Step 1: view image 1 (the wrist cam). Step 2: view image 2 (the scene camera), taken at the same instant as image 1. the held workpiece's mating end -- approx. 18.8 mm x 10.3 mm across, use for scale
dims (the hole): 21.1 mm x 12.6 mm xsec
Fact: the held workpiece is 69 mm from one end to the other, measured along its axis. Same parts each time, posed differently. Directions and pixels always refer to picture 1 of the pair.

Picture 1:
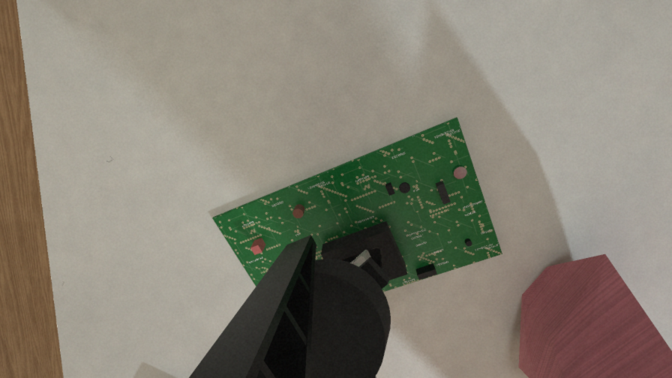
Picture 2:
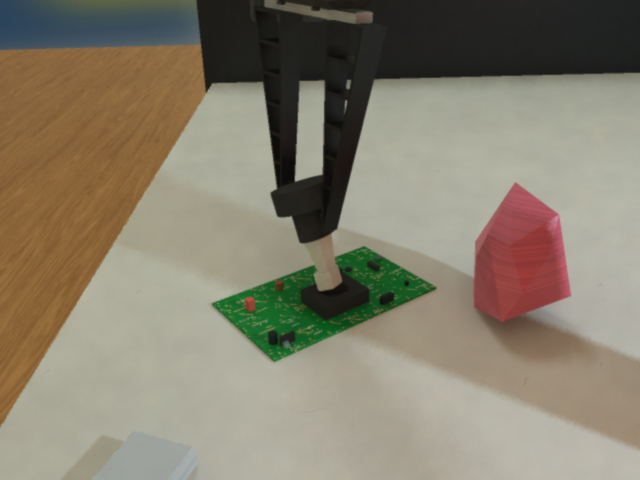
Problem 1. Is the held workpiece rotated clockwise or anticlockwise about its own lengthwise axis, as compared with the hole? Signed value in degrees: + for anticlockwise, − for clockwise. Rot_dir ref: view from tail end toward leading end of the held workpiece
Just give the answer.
23
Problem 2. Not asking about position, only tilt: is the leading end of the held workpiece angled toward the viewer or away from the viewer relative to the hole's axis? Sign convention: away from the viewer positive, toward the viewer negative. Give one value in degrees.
17
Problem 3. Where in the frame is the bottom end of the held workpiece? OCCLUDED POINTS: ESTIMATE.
(360, 268)
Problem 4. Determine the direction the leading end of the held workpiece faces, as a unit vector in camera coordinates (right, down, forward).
[0.26, -0.11, 0.96]
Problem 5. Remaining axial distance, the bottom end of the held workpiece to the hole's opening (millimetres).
3.1 mm

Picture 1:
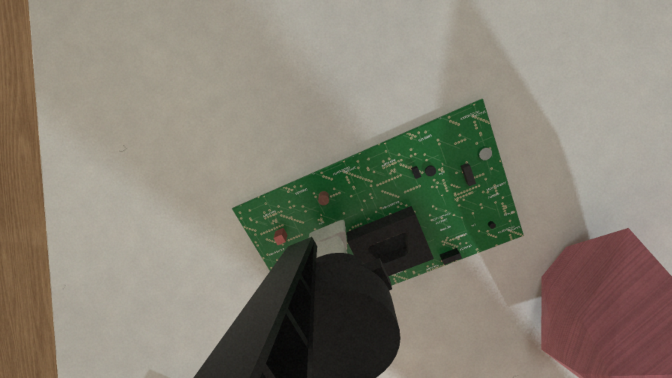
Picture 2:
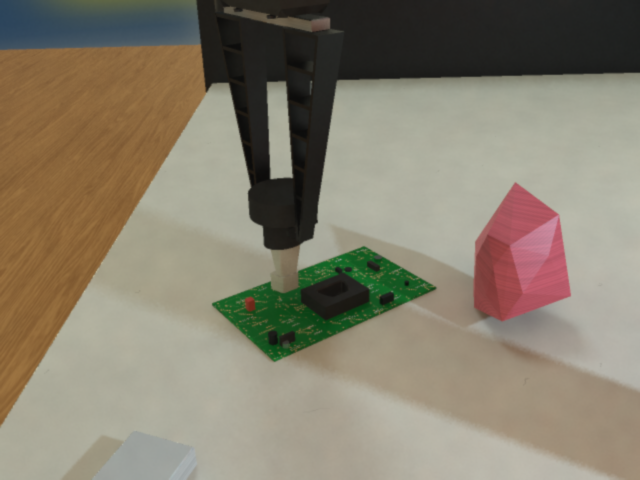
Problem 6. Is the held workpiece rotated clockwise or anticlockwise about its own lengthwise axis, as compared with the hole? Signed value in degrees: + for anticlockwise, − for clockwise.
0
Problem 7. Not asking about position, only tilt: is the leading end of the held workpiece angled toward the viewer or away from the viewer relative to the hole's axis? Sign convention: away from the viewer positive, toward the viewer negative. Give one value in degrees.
-1
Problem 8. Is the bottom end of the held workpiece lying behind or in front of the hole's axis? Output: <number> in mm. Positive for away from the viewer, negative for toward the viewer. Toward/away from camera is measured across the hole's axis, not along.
-14.0
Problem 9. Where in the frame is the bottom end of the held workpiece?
(330, 234)
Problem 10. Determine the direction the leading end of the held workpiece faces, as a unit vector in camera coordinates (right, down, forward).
[-0.02, -0.38, 0.93]
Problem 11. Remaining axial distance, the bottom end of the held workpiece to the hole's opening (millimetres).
0.3 mm

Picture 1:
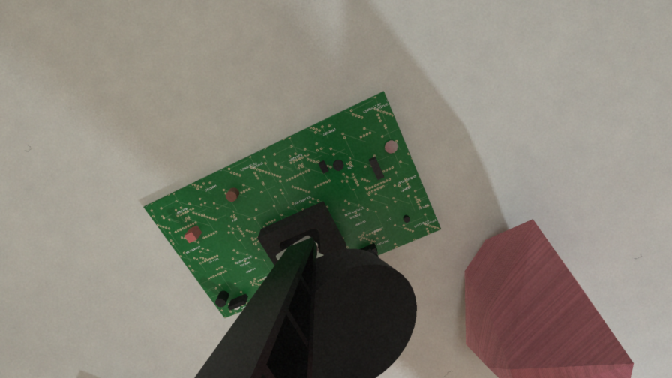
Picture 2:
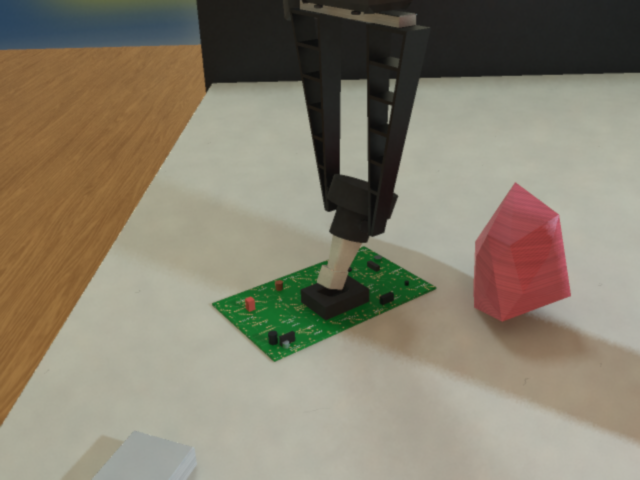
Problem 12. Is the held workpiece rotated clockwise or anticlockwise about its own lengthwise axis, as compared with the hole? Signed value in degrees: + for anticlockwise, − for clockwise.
-1
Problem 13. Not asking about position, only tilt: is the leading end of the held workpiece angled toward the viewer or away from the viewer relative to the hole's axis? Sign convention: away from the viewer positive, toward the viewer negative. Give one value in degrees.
14
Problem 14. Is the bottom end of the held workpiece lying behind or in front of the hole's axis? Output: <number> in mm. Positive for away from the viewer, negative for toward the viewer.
1.9
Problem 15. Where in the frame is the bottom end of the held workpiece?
(296, 252)
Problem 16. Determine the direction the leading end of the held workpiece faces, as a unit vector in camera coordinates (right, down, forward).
[-0.38, -0.18, 0.91]
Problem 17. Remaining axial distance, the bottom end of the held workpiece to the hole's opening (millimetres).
3.7 mm

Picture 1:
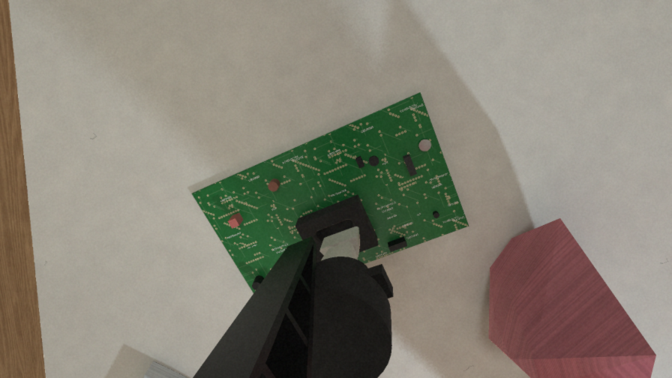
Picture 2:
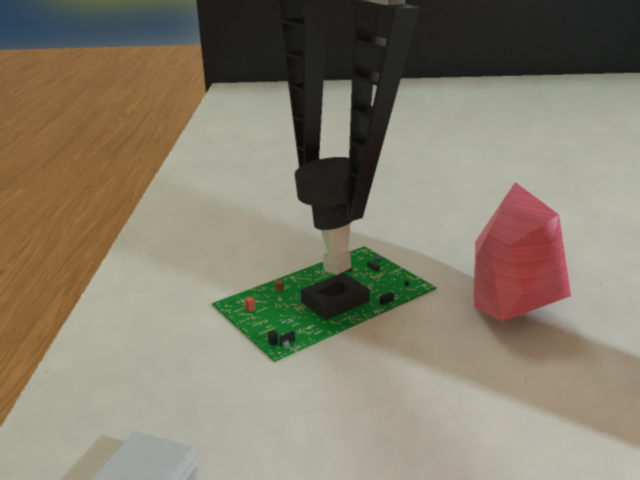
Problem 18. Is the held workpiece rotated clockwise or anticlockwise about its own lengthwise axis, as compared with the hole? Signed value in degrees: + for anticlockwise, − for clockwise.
0
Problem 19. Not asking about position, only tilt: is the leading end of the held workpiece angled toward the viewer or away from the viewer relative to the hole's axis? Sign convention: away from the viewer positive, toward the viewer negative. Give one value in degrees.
0
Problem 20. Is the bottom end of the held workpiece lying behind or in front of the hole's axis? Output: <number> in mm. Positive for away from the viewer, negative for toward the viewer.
-4.6
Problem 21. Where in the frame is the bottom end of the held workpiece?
(344, 240)
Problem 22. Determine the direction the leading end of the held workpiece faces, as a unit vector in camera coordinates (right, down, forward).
[0.12, -0.33, 0.93]
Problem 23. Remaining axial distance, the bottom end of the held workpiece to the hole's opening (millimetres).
12.5 mm
